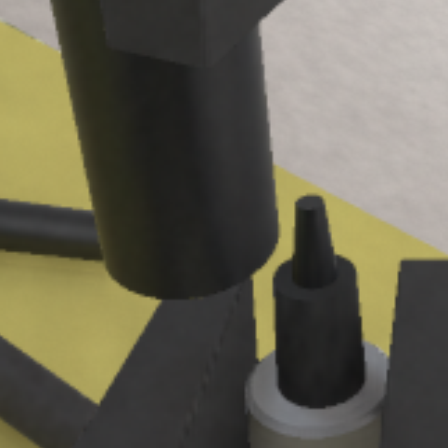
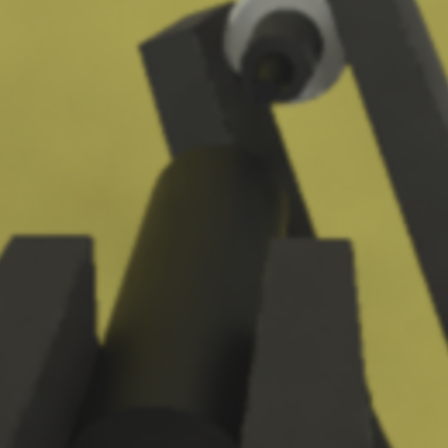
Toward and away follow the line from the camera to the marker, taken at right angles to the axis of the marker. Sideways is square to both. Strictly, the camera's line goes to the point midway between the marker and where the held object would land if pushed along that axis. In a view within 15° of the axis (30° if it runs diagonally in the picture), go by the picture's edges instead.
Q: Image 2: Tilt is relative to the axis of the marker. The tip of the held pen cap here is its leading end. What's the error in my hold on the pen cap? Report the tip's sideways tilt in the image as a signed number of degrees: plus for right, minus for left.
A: -6°

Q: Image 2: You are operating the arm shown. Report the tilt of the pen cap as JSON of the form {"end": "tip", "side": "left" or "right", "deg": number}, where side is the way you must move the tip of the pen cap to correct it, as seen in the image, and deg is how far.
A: {"end": "tip", "side": "right", "deg": 6}

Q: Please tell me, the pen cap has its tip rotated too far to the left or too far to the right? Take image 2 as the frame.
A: Too far to the left.

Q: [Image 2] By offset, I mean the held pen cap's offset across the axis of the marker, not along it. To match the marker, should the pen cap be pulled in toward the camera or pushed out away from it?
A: Pulled in

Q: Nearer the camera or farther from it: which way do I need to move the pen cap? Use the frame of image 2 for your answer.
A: Nearer the camera.

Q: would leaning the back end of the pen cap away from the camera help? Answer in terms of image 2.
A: no

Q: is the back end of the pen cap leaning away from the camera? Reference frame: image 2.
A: yes

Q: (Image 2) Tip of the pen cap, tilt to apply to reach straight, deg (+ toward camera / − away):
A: -5°
